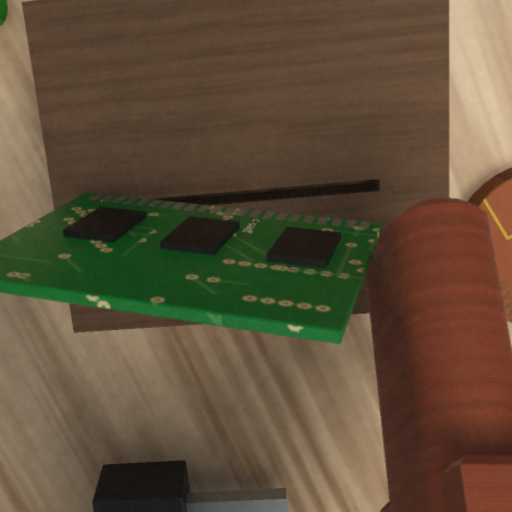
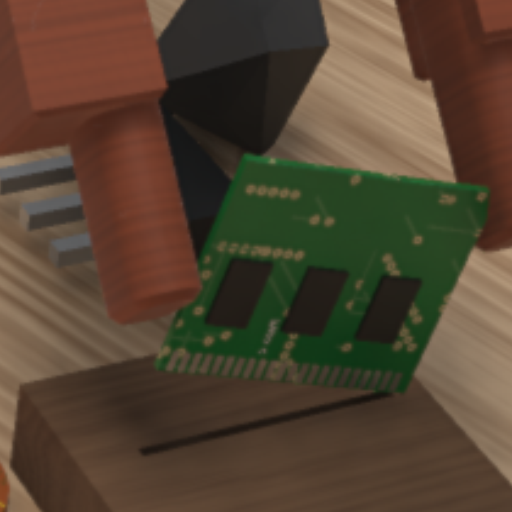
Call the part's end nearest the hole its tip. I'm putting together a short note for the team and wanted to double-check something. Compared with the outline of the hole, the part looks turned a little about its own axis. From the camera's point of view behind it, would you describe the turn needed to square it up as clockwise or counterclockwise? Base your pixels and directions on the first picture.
Counterclockwise
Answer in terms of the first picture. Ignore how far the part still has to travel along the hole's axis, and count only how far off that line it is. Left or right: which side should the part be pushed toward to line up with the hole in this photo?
right
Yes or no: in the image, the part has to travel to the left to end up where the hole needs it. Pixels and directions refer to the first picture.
No
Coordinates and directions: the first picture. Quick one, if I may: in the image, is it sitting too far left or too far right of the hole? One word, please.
left
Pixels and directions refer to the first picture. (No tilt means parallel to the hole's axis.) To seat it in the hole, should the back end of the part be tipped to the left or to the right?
right
